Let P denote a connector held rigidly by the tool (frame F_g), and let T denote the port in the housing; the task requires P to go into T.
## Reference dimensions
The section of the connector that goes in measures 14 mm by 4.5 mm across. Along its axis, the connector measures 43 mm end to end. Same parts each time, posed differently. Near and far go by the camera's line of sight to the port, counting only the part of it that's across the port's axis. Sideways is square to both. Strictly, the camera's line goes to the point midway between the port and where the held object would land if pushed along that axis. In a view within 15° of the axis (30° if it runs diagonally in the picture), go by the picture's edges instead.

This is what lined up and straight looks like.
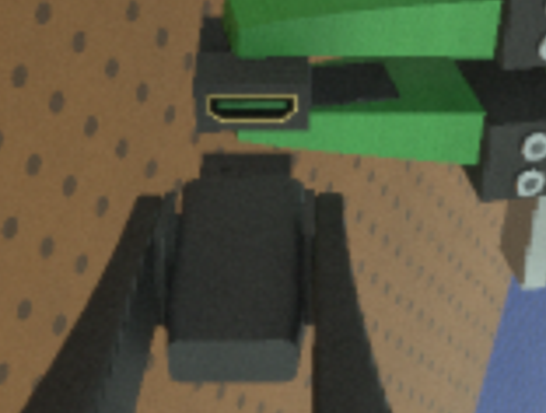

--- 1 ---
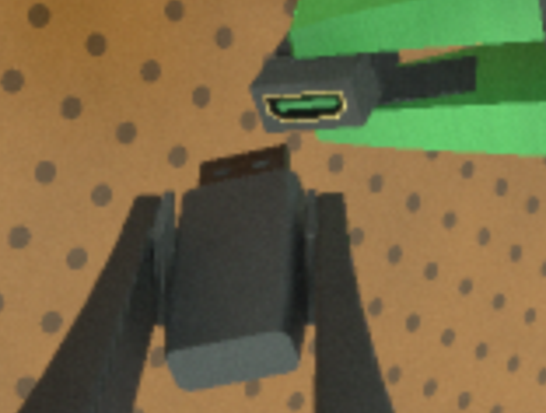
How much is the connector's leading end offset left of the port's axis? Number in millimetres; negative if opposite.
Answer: 3.2
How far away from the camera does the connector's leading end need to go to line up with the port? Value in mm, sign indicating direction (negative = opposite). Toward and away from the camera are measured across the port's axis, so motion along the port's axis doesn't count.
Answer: 2.6
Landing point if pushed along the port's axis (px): (296,87)

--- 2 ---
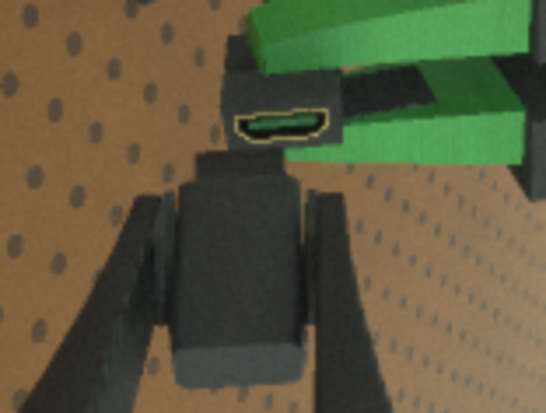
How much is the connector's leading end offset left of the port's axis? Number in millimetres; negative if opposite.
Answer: 6.2
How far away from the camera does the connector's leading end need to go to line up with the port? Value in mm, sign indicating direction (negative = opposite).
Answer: -0.8
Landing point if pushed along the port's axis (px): (243,127)
